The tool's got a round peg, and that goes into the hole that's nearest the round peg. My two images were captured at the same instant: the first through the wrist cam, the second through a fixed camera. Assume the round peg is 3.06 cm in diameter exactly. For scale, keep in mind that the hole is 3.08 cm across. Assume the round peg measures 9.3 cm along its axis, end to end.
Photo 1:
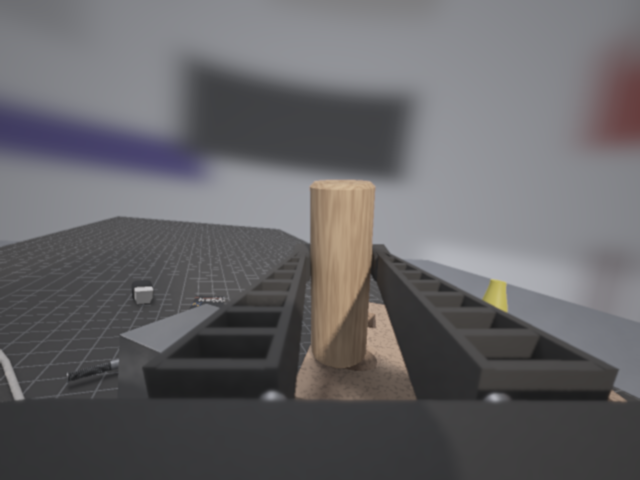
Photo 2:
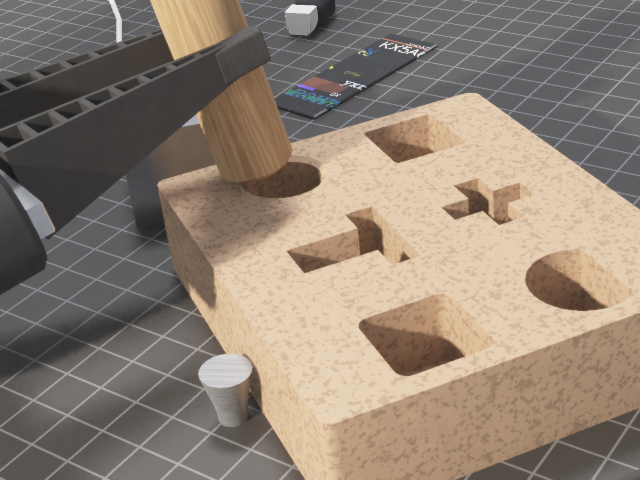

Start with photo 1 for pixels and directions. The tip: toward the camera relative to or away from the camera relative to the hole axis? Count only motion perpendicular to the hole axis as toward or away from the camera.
toward
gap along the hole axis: 0.0041 m
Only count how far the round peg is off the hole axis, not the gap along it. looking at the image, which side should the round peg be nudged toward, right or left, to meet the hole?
right
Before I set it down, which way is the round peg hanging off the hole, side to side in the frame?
Left
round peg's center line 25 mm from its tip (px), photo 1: (339, 311)
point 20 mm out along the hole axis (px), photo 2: (277, 131)
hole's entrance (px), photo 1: (351, 353)
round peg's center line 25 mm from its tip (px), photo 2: (236, 110)
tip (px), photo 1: (338, 351)
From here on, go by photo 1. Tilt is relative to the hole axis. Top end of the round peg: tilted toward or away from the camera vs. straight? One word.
toward
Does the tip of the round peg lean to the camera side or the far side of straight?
It leans to the far side, by 10.6°.
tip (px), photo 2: (257, 164)
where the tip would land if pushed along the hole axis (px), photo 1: (337, 357)
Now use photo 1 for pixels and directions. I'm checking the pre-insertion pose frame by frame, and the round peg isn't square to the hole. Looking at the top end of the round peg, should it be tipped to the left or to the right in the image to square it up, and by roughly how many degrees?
To the right, about 5.0°
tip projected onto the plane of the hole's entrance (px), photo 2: (258, 173)
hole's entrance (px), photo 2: (283, 176)
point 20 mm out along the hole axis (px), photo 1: (355, 321)
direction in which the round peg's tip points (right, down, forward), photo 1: [0.00, 0.96, 0.28]
